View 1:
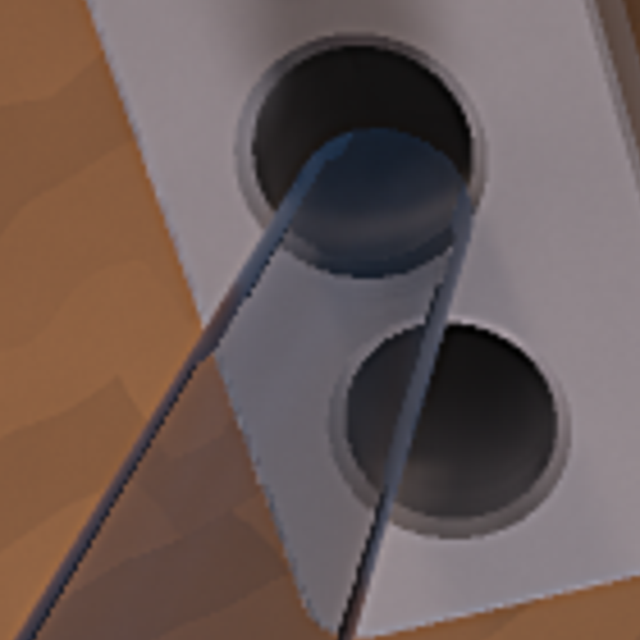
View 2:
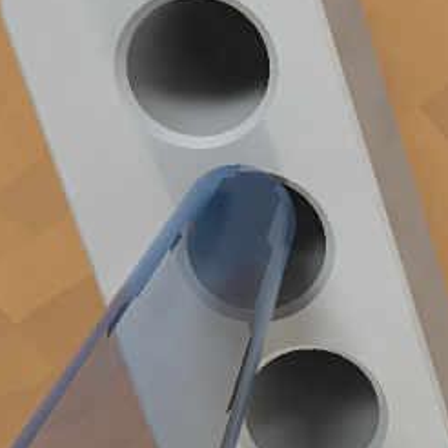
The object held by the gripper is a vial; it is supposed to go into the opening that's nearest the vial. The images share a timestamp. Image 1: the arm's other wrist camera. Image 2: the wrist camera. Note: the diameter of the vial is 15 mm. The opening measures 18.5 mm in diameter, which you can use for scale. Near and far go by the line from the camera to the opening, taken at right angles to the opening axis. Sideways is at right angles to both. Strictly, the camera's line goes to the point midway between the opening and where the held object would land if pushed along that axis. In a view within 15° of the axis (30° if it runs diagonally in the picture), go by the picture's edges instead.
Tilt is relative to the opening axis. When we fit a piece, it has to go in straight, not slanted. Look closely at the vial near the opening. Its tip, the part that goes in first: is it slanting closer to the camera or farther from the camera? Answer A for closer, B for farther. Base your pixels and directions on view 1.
A
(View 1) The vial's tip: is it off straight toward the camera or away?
Toward, by 4.0°.
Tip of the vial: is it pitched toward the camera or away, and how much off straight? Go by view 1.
Toward, 4.0°
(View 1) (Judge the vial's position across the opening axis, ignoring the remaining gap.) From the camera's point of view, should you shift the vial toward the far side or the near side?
The near side
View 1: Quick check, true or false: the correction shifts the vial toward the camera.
True
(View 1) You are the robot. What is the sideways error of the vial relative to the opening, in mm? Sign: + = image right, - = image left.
+4 mm
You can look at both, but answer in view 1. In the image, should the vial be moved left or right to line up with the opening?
Left
